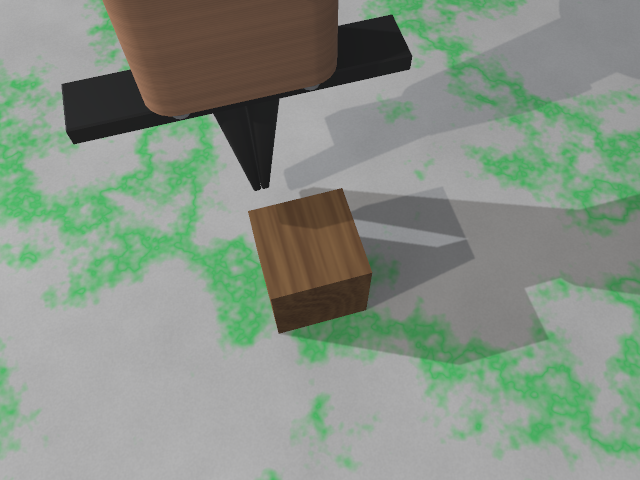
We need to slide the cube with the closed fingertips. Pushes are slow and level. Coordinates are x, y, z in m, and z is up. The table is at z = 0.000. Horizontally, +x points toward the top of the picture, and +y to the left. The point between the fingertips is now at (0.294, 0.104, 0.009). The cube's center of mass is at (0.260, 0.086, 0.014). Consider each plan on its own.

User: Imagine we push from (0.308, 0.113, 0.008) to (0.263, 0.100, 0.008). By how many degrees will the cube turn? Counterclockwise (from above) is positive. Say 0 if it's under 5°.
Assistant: 21

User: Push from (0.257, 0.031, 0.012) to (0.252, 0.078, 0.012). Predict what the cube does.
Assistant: It slides, and turns clockwise by about 20° (seen from above).

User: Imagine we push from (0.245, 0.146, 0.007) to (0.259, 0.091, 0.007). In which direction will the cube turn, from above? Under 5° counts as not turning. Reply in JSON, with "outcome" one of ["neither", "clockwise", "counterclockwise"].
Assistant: {"outcome": "neither"}

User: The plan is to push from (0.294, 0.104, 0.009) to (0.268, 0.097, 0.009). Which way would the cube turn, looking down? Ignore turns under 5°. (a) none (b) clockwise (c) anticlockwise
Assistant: c

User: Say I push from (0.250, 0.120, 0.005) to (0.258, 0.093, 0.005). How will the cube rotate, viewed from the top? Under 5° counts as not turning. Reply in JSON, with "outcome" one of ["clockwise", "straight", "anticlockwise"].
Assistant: {"outcome": "straight"}

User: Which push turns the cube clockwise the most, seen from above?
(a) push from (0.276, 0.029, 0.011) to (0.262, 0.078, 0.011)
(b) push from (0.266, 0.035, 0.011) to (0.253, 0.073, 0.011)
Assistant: (b)

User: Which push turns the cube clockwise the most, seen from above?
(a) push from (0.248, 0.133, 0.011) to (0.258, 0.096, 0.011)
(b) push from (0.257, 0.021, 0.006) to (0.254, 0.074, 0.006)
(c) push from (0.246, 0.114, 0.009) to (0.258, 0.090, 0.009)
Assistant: (b)

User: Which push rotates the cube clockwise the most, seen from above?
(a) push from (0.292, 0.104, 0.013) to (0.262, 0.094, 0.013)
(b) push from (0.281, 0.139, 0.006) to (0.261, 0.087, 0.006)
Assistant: (b)
